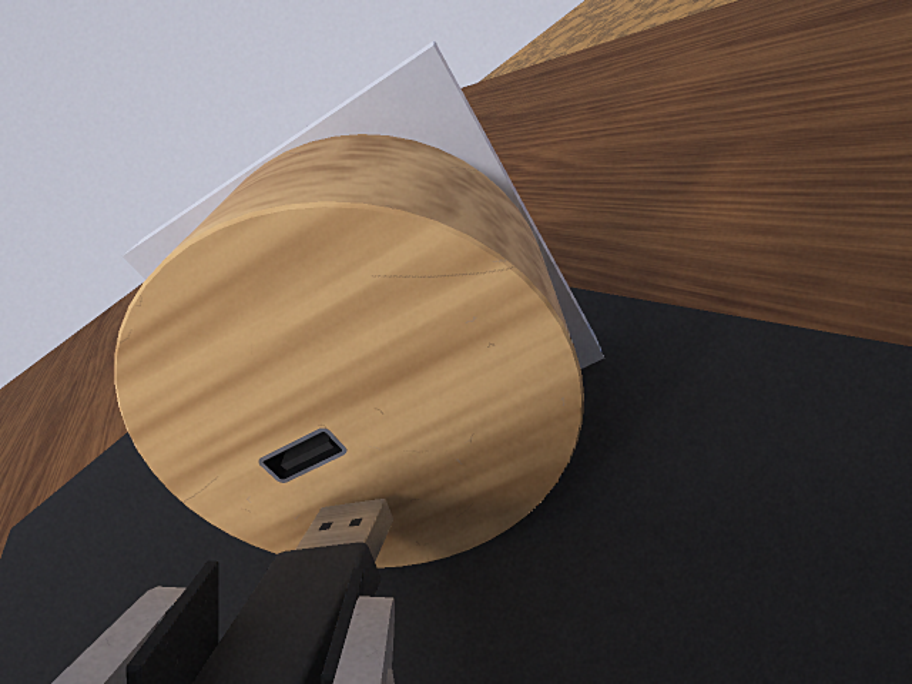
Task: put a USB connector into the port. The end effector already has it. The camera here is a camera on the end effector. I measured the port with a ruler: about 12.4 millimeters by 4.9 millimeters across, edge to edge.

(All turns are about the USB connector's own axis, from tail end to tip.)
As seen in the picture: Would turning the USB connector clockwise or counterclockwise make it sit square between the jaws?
clockwise

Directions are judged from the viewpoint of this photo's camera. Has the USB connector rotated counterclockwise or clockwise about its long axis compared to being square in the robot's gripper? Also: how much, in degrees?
20° counterclockwise
